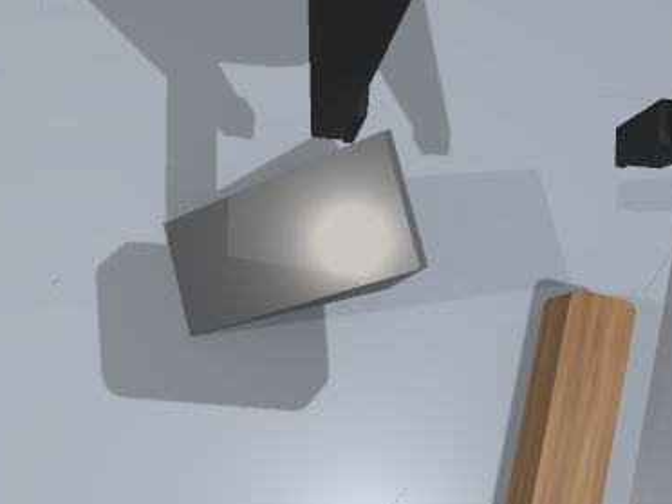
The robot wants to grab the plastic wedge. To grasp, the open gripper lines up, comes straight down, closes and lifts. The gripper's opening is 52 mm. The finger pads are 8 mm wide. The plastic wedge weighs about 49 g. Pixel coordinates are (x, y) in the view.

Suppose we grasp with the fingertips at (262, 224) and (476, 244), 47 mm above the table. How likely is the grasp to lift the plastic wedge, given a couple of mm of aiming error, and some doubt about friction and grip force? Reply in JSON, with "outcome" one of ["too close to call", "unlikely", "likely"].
{"outcome": "unlikely"}
